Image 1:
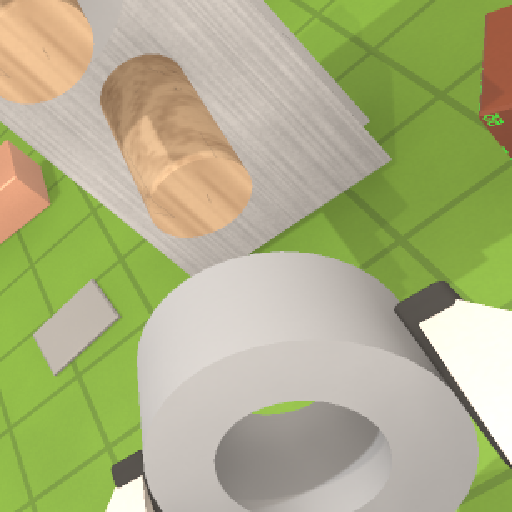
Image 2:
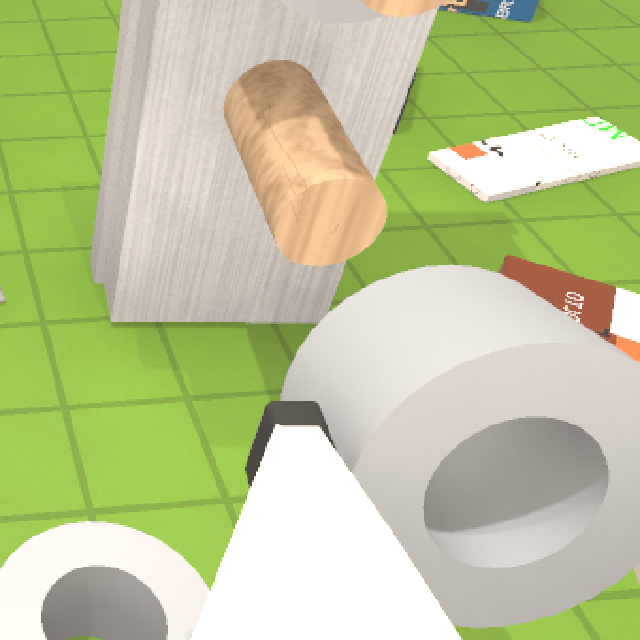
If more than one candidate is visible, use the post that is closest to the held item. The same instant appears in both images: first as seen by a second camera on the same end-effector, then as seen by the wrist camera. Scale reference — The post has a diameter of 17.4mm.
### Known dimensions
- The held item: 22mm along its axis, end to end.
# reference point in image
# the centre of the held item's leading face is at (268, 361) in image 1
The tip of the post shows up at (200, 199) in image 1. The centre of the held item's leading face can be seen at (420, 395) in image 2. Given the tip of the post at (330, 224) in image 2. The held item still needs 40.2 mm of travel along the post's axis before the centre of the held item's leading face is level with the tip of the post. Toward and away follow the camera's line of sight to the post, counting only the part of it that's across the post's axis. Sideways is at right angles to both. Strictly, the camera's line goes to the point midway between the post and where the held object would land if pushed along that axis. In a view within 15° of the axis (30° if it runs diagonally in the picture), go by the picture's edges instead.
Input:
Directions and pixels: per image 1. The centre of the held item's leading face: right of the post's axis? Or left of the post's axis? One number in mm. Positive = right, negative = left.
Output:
-2.3
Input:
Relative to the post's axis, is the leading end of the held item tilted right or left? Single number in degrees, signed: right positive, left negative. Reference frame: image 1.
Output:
+5
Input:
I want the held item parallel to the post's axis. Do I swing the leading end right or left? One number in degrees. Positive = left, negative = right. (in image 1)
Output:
+5
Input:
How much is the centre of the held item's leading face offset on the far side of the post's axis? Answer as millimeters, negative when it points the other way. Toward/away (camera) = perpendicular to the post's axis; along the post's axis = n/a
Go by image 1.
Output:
-2.8
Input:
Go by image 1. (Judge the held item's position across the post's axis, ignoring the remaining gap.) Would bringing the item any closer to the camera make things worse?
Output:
Yes
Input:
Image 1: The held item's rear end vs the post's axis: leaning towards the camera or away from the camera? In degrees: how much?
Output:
18° towards
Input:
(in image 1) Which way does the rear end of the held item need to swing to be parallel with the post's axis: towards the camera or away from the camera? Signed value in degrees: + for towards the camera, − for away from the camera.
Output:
-18
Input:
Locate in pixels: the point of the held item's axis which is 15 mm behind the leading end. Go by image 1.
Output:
(289, 428)
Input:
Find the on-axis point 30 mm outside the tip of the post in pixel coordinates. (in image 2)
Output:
(395, 356)
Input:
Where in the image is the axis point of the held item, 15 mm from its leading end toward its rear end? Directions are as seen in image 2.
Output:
(481, 459)
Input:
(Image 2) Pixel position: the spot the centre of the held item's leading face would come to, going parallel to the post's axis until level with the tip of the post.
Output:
(326, 206)
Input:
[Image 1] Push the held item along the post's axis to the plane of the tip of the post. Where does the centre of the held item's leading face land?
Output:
(182, 194)
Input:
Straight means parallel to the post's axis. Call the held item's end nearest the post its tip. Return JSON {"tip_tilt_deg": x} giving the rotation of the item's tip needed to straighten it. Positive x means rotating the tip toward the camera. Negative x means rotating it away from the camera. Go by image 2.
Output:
{"tip_tilt_deg": 16}
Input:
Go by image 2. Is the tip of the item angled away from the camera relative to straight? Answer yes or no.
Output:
yes
